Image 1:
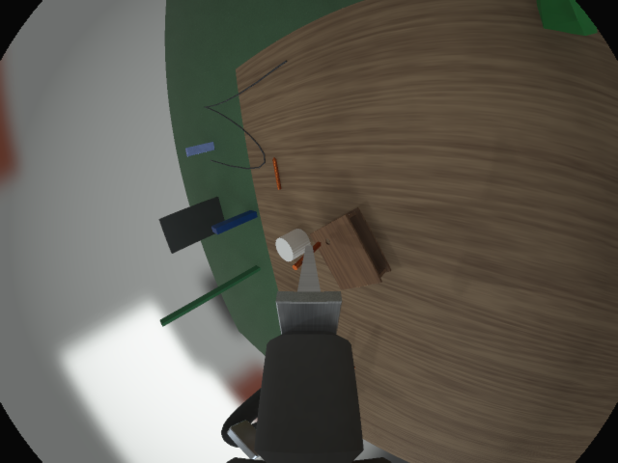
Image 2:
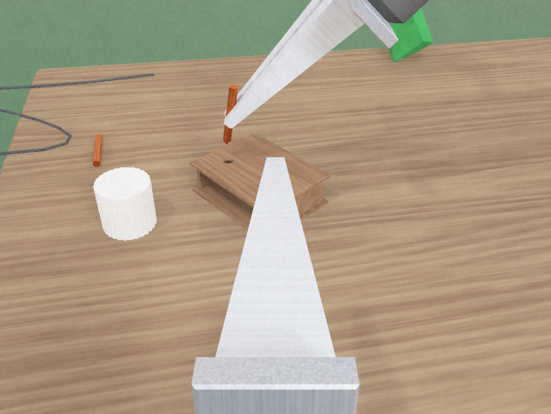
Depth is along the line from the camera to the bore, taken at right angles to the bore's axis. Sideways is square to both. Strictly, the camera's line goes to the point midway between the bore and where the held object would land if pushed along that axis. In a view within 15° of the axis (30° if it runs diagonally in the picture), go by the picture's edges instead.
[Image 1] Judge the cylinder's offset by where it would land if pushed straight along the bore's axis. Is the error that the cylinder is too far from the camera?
No

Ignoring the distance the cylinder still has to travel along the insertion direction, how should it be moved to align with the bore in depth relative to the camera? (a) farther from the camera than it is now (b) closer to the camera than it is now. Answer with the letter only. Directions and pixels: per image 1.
a

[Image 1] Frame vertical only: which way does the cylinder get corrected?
Toward the bottom

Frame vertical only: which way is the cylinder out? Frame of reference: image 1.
Toward the top

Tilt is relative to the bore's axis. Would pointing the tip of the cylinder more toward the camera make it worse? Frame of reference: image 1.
No

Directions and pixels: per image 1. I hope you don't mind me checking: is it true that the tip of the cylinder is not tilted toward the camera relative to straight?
Yes

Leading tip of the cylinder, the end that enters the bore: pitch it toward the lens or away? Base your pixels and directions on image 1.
Toward the lens

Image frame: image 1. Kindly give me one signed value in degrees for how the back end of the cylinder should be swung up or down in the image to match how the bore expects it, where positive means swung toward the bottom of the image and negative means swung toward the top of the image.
-9°

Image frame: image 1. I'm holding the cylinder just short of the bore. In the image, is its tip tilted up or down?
Up

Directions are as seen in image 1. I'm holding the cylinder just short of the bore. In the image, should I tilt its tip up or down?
Down
